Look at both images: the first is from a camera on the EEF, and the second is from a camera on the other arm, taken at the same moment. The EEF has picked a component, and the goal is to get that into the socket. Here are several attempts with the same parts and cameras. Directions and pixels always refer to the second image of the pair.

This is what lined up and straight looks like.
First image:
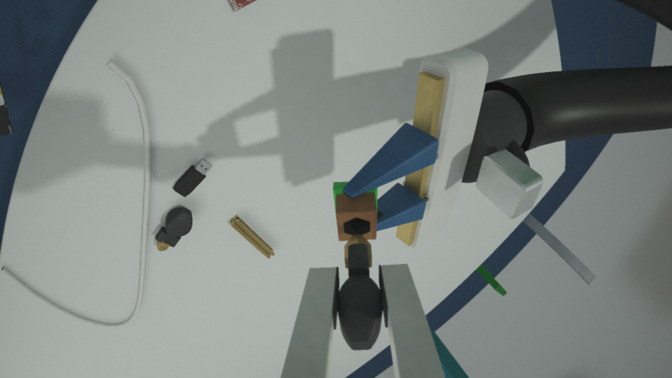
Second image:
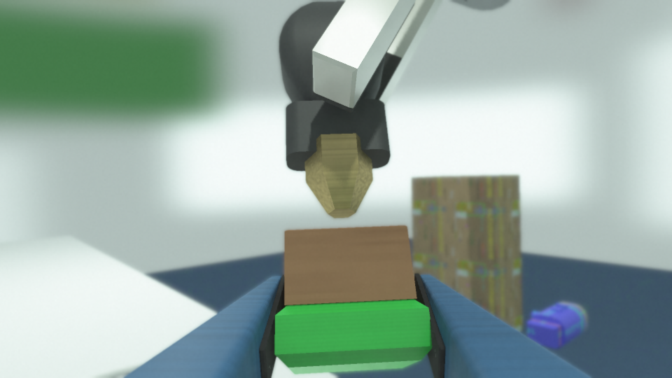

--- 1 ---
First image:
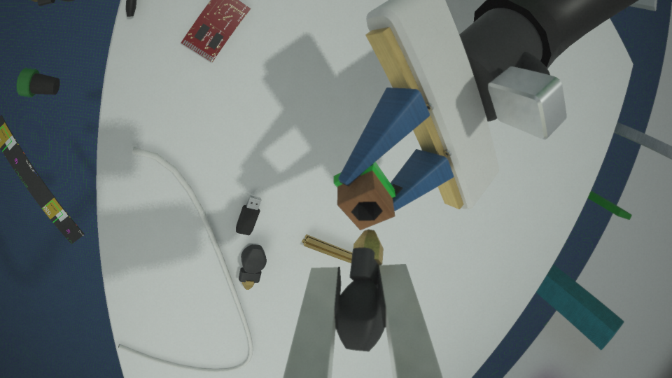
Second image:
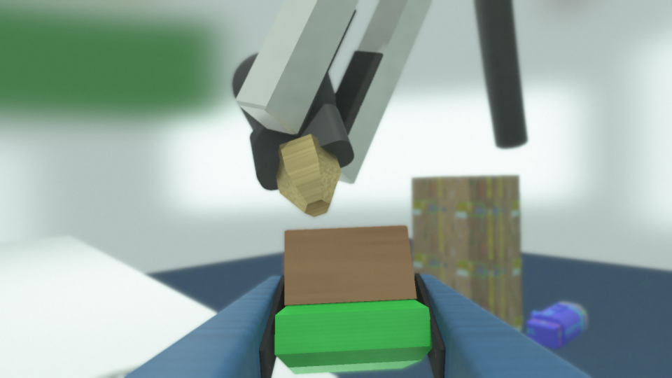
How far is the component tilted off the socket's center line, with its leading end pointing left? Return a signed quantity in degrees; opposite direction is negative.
-11

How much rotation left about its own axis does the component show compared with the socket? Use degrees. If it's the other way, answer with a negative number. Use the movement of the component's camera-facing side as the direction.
13

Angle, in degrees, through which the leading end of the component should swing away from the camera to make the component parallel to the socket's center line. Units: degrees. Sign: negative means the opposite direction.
15

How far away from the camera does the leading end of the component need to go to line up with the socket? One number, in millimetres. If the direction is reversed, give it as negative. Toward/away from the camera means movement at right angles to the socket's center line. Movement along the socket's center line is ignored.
-1
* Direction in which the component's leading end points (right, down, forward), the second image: [0.24, 0.74, -0.62]
